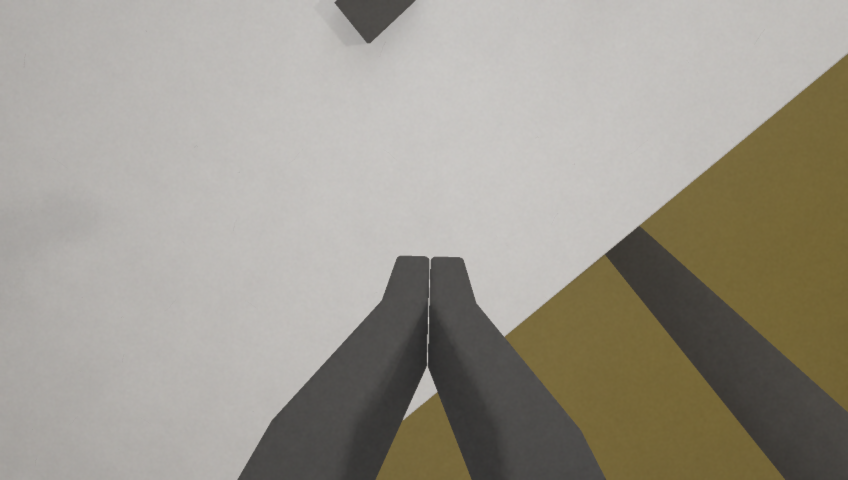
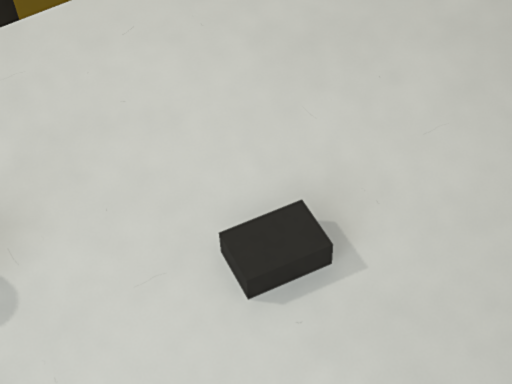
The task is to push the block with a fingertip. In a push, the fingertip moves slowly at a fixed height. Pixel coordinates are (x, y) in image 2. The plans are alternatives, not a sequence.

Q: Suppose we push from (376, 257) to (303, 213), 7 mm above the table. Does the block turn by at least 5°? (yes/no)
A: yes

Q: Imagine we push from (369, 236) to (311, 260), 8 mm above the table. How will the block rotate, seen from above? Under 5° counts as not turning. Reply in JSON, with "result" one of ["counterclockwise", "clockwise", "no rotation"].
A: {"result": "clockwise"}

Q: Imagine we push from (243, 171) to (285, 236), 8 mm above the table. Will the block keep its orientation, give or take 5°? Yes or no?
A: No

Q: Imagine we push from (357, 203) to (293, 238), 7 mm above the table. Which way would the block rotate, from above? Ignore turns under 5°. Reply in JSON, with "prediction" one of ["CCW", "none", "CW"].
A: {"prediction": "none"}

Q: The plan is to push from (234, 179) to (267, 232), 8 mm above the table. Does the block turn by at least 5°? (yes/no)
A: no

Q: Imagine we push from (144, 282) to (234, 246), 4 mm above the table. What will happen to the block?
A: It slides, and turns clockwise by about 30° (seen from above).

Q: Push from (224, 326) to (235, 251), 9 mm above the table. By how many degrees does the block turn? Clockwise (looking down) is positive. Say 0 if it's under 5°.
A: 35

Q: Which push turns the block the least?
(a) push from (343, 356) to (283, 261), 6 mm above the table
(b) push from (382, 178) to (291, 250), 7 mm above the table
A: (a)

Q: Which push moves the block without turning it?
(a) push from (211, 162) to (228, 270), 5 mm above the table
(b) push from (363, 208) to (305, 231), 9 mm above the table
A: (b)
